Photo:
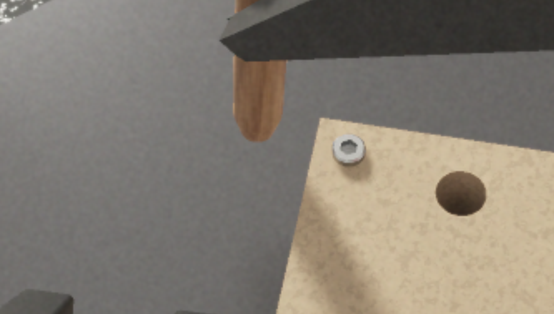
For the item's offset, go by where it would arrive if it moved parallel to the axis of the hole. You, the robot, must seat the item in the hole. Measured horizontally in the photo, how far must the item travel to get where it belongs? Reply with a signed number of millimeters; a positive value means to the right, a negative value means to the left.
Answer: +31.3 mm

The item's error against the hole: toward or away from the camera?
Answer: Away

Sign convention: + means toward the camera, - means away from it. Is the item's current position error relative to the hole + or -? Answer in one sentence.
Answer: The error is -.

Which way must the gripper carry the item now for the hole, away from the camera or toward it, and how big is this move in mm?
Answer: Toward the camera, 9.7 mm.

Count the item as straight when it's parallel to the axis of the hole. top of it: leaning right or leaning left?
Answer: right

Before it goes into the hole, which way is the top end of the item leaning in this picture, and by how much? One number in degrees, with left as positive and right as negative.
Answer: -5°

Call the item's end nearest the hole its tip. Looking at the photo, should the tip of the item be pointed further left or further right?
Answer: It should be pointed further right.

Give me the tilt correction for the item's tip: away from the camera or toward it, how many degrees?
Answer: Away from the camera, 2°
